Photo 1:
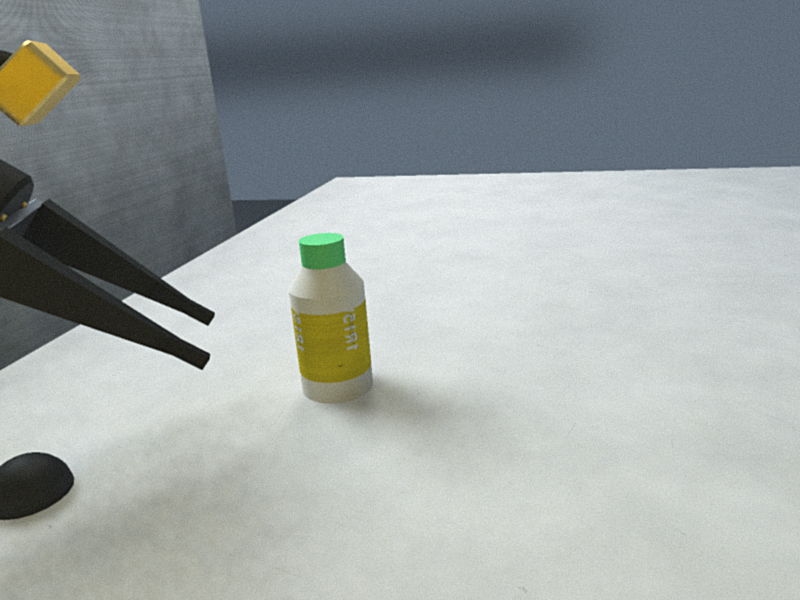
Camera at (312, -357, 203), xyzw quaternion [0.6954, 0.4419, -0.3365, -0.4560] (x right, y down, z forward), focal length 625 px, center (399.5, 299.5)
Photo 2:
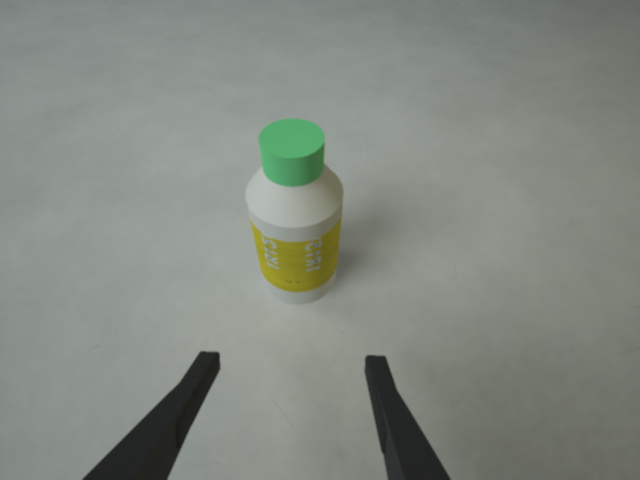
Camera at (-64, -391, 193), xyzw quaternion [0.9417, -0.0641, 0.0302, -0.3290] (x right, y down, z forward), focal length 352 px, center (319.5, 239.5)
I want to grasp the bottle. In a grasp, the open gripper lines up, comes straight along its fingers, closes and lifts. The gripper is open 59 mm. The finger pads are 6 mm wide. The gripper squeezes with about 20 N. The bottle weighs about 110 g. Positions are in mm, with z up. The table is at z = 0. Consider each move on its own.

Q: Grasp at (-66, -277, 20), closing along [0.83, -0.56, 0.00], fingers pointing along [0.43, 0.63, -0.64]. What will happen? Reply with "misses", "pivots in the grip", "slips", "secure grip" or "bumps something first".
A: slips

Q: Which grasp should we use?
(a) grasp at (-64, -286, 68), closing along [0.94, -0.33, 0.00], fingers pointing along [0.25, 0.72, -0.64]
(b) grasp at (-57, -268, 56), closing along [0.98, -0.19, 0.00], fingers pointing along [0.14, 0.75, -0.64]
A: (b)

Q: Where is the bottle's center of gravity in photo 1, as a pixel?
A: (331, 325)

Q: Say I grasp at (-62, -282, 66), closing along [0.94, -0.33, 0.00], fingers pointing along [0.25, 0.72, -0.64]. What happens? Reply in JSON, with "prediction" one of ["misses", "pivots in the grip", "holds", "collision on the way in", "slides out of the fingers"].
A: {"prediction": "slides out of the fingers"}

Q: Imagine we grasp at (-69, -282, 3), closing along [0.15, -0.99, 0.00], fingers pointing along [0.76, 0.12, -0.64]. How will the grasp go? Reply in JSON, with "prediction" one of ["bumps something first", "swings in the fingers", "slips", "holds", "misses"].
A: {"prediction": "bumps something first"}

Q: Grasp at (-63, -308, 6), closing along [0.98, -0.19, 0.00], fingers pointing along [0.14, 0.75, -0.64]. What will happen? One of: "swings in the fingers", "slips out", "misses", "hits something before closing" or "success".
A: misses

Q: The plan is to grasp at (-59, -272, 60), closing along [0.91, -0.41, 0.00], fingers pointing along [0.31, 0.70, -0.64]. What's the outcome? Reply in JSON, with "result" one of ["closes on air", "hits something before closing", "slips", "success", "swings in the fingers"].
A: {"result": "success"}

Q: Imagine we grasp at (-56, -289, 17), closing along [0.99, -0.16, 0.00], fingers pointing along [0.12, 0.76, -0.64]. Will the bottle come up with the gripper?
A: No

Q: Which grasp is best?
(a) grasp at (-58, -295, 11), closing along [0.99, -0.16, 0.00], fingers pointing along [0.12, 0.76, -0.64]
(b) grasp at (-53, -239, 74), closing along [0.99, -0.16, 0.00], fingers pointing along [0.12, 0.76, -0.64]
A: (b)

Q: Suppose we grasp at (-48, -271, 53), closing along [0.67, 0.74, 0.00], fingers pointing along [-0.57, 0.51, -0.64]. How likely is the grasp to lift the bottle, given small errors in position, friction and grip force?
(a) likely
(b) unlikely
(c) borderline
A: c
